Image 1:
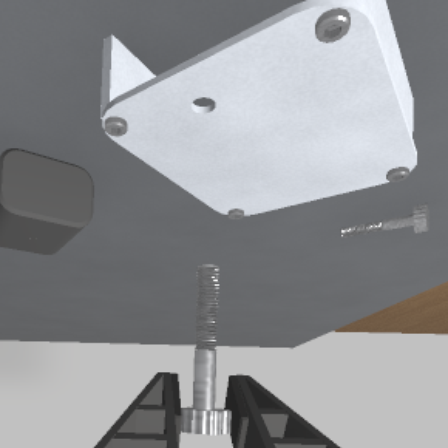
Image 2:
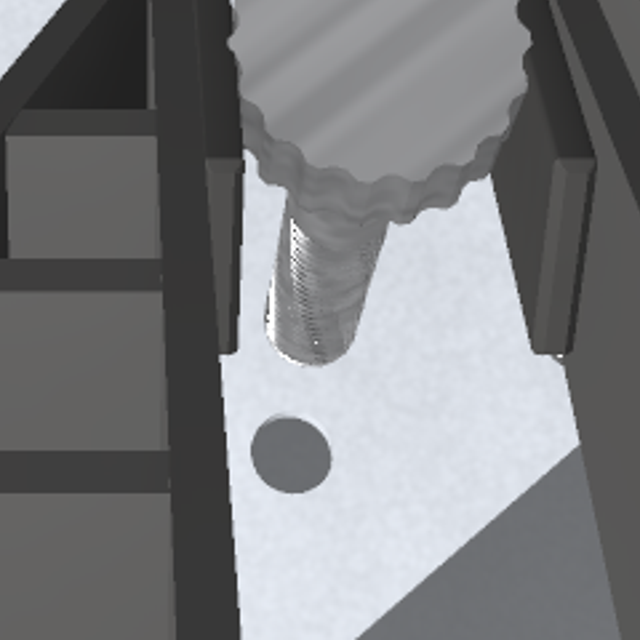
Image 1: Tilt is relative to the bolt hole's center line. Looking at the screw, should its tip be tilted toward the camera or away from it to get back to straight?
away
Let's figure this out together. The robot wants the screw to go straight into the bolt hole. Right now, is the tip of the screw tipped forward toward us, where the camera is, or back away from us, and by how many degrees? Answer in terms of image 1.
Forward toward us, 2 degrees.
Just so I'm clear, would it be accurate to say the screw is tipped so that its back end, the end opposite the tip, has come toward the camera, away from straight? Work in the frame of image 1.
No
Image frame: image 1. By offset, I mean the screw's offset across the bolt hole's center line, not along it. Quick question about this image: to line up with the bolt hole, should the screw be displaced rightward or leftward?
It should be displaced leftward.
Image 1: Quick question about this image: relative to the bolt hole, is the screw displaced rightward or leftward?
It's displaced rightward.
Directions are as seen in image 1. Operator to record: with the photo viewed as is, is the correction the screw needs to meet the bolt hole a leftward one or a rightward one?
Leftward
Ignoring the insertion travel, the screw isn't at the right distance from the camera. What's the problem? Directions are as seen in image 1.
It's too close to the camera.
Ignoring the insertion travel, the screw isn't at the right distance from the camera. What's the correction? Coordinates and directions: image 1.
Move it farther from the camera.
